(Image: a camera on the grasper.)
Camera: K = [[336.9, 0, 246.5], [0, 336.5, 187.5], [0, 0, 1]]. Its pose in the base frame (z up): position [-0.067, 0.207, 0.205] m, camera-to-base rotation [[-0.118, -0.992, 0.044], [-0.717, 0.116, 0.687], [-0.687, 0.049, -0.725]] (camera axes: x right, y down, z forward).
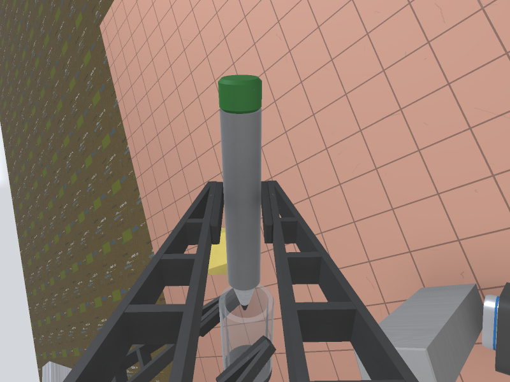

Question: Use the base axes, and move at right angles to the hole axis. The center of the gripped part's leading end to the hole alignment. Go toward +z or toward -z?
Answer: -z
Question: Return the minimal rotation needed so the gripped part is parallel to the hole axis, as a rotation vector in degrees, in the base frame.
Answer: [0, 0, 0]
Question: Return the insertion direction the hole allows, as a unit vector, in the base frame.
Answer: [-0.87, 0.41, -0.29]
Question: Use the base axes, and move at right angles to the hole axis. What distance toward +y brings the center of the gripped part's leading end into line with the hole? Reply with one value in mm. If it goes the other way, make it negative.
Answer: 5.4
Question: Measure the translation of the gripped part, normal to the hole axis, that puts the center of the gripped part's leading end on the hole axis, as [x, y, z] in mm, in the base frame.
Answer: [5.0, 5.4, -7.4]
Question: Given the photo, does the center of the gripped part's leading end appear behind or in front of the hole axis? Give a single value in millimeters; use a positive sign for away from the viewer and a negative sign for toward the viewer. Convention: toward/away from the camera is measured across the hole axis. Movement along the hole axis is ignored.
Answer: -10.4
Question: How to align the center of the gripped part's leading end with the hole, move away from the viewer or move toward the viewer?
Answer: away
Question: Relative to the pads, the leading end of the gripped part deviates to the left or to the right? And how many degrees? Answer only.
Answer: 0 deg
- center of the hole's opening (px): [246, 300]
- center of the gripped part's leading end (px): [244, 309]
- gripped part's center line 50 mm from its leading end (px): [242, 207]
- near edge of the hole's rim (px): [246, 317]
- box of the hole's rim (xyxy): [224, 284, 268, 317]
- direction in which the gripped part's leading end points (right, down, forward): [0.01, 0.89, 0.45]
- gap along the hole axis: 5.4 mm
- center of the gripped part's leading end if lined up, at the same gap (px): [246, 291]
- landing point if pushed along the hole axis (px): [244, 318]
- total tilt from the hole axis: 0 deg
